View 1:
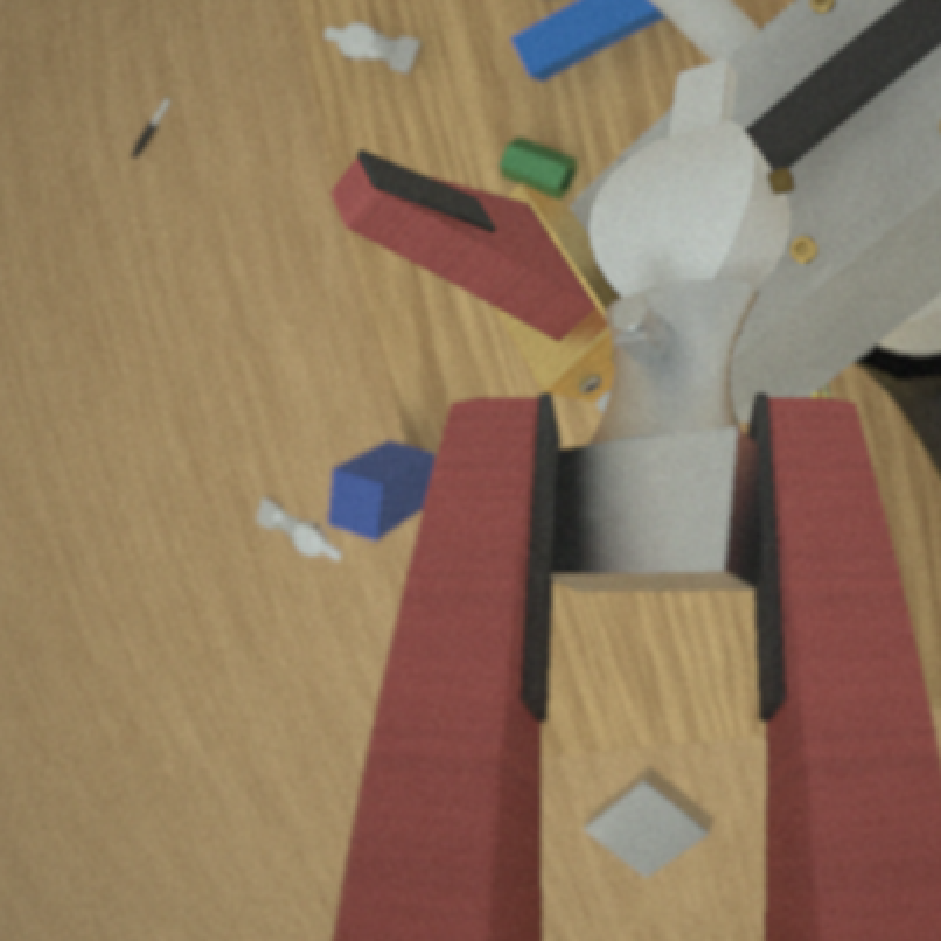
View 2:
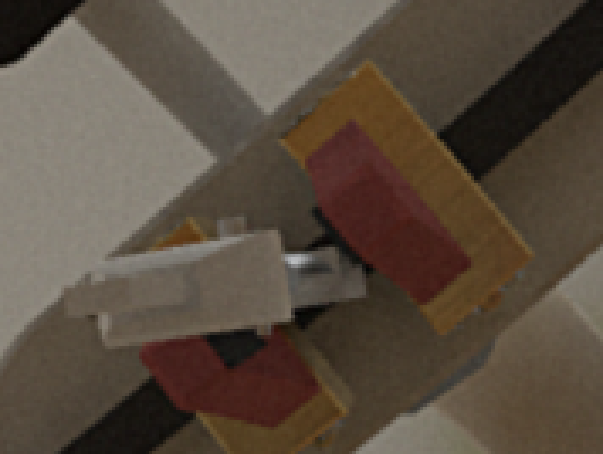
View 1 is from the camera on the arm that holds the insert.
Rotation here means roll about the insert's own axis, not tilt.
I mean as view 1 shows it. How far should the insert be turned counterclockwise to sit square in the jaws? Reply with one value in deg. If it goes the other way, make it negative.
-31

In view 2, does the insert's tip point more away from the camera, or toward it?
Toward
